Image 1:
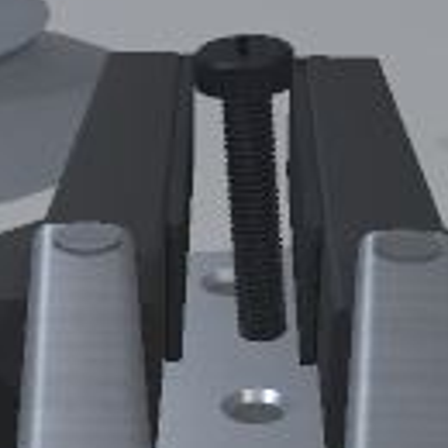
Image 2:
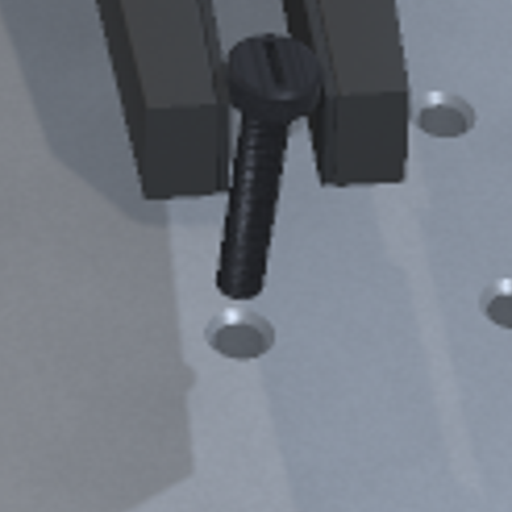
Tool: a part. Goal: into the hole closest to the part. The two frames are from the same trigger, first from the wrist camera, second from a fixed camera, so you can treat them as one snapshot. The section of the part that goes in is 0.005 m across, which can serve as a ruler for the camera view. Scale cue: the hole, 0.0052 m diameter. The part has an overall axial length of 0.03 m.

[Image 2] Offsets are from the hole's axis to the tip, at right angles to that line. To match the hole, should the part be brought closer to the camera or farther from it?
Farther
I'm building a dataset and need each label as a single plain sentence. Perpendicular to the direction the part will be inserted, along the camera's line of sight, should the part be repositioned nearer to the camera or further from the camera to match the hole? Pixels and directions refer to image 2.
It should be repositioned further from the camera.
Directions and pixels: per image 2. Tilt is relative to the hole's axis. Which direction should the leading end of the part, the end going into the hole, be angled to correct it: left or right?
right
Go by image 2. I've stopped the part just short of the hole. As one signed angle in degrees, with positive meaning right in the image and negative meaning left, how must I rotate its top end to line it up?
-3°
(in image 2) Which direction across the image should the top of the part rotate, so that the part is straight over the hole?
Left
